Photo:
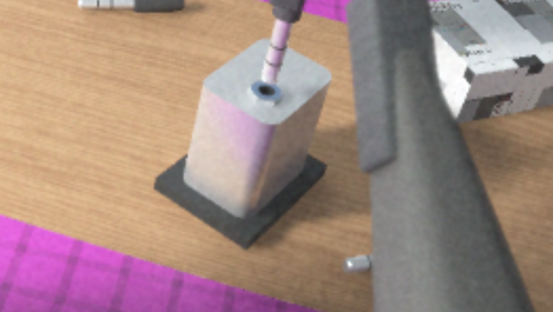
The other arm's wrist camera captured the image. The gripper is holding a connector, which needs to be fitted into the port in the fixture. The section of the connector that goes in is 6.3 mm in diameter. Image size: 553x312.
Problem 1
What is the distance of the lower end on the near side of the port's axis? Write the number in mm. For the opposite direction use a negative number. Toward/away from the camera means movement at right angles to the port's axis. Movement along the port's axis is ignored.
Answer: 0
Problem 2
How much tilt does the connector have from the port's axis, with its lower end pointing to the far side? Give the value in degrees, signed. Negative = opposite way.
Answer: 0
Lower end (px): (268, 80)
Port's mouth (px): (266, 90)
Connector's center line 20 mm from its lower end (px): (280, 37)
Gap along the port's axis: 5 mm
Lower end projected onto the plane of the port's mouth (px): (266, 90)
